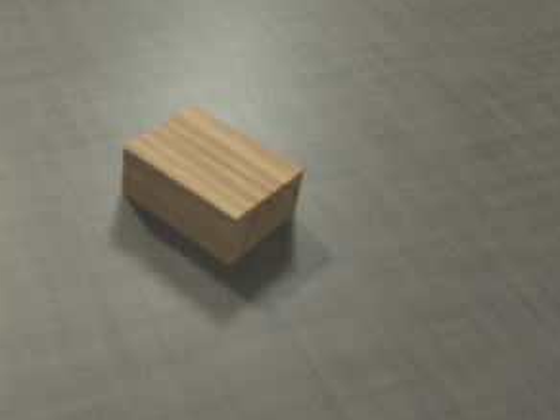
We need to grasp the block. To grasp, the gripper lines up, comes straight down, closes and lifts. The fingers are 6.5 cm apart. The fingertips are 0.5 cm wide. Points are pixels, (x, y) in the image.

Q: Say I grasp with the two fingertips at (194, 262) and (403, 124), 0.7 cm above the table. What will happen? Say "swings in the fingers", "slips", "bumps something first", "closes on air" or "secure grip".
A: slips
